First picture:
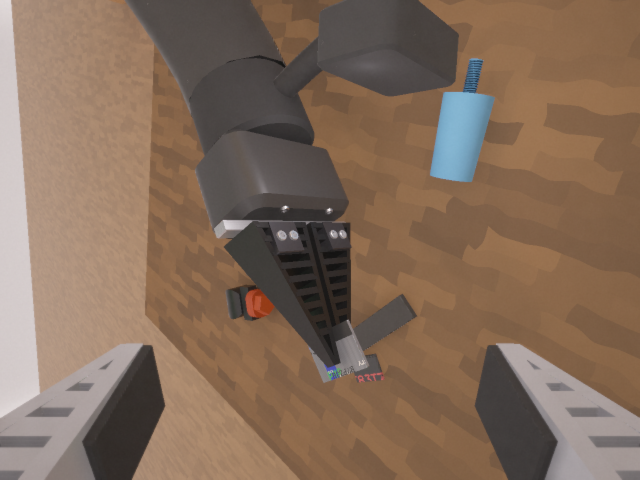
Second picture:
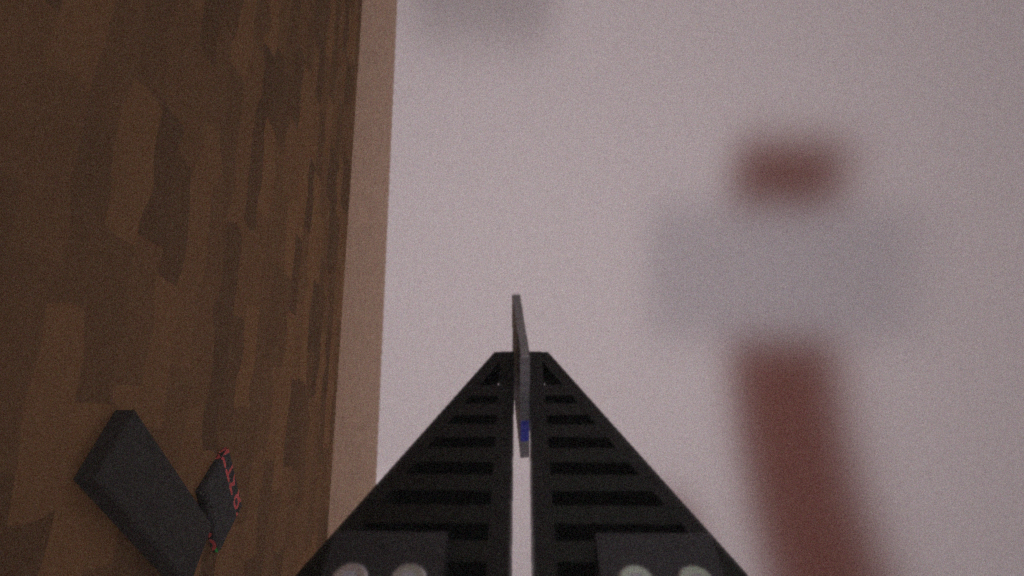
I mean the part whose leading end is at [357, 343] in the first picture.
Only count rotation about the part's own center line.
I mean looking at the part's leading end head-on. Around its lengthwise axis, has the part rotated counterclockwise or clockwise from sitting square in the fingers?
Counterclockwise

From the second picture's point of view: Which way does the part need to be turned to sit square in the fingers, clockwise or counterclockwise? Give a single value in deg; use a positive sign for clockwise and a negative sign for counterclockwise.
+4.9
